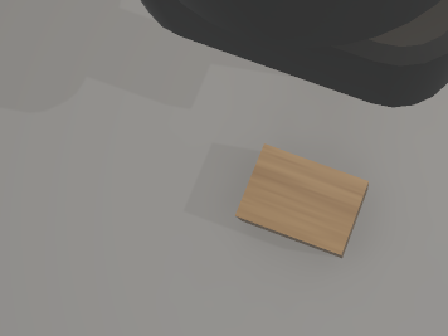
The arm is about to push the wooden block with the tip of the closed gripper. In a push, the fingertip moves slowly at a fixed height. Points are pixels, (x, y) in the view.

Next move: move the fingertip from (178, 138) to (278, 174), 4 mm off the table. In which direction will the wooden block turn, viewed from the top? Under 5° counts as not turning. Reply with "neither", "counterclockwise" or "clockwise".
clockwise
